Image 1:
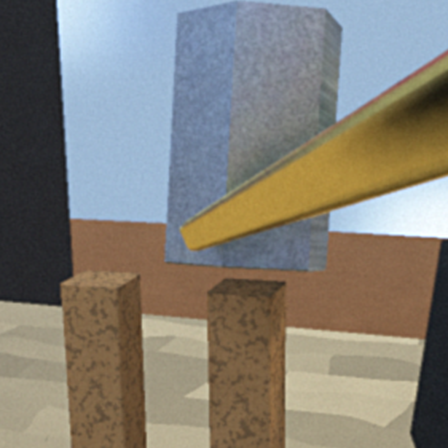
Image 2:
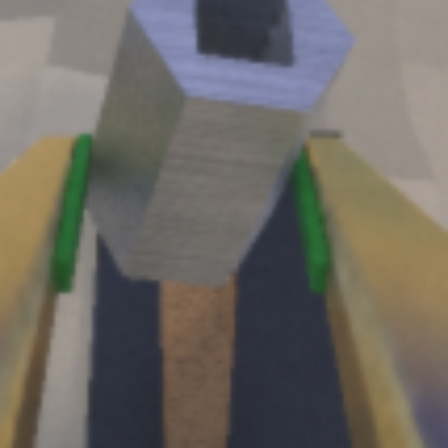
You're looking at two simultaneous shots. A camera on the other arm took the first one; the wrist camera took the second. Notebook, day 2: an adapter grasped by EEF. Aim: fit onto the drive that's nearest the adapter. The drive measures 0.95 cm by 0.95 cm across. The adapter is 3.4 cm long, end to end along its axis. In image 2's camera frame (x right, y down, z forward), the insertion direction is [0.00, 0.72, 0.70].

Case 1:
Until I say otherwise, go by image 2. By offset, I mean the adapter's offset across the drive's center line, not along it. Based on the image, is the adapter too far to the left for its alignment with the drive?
Yes
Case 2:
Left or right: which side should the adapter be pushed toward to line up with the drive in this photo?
right
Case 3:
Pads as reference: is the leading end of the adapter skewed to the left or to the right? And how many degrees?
left, 12 degrees
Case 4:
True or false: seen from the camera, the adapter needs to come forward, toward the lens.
False
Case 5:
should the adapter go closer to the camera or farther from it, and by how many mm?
farther from the camera, 1 mm
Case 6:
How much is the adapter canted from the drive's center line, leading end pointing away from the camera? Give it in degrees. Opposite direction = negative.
0
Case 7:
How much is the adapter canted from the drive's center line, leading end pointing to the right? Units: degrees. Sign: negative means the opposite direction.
-12
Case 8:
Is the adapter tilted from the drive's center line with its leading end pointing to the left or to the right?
left
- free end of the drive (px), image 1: (247,287)
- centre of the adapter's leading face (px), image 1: (246,267)
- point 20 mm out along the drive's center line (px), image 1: (246,146)
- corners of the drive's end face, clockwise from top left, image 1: (205,293), (225,278), (287,281), (270,297)
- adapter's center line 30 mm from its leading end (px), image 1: (259,47)
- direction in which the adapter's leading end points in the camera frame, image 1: [-0.05, 0.99, 0.11]
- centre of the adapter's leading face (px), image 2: (174,207)
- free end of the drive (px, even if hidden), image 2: (199,218)
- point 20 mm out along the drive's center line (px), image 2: (200,117)
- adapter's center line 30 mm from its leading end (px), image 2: (235,46)
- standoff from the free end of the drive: 4 mm
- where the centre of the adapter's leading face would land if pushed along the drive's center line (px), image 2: (174,224)
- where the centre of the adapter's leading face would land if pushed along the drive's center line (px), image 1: (246,292)
